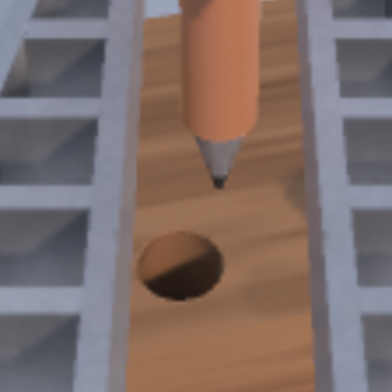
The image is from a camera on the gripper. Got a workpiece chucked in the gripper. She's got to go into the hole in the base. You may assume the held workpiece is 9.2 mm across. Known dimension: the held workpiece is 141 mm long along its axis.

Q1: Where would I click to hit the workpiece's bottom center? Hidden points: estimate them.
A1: [219, 186]
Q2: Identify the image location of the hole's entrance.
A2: [180, 264]
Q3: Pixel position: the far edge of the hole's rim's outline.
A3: [180, 230]
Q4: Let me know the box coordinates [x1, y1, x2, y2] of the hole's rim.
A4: [137, 230, 222, 298]
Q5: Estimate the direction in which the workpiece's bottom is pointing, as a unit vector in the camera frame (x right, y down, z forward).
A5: [0.00, 0.83, 0.56]
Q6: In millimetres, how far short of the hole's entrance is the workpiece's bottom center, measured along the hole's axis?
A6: 17.2 mm
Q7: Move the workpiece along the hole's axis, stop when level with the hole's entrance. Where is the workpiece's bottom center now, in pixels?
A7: [218, 277]
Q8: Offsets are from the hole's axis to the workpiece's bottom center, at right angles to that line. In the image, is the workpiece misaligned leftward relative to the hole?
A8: No
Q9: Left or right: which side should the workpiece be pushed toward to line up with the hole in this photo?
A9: left
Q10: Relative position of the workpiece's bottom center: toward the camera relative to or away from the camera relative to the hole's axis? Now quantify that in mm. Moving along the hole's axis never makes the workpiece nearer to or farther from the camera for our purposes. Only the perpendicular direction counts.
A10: toward, 2.3 mm
